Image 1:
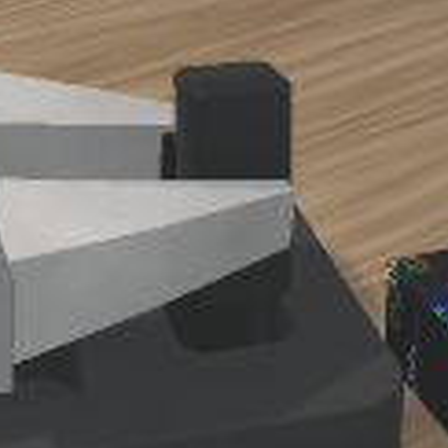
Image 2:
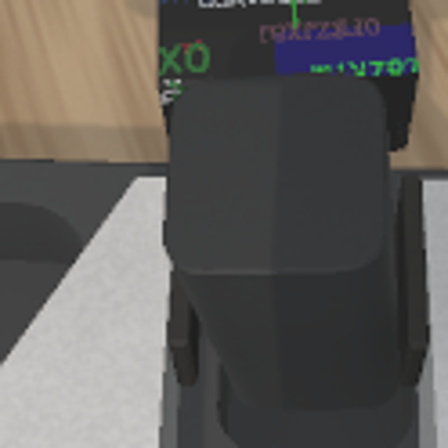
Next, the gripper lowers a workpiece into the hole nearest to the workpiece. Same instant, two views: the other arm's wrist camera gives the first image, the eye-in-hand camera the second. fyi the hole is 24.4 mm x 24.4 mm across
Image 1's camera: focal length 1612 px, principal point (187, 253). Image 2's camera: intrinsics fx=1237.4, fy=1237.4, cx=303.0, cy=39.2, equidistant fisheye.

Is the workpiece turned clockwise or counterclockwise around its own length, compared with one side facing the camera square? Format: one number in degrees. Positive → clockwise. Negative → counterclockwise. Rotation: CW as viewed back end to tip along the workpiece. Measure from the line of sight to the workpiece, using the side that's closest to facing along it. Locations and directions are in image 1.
-15.1
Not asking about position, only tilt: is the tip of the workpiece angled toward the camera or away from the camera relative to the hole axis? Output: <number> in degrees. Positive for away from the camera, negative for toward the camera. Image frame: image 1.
-6.0
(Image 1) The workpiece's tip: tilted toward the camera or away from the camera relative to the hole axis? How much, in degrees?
toward, 6.0°
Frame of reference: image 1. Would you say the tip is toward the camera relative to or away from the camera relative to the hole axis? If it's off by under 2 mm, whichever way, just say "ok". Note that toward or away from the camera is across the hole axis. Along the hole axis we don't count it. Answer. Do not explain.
ok
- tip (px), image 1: (235, 281)
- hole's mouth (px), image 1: (228, 316)
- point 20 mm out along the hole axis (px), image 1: (226, 230)
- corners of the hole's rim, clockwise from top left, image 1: (157, 295), (269, 279), (303, 338), (184, 356)
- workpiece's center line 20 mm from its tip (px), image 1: (233, 189)
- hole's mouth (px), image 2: (316, 362)
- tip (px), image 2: (317, 331)
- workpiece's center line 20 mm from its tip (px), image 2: (300, 267)
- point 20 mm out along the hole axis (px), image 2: (319, 310)
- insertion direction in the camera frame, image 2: [0.00, 0.52, 0.85]
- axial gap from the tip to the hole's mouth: 7.9 mm
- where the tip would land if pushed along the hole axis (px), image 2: (316, 350)
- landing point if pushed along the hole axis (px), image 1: (235, 314)
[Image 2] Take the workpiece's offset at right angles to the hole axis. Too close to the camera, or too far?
Too far.
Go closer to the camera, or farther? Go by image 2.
Closer.
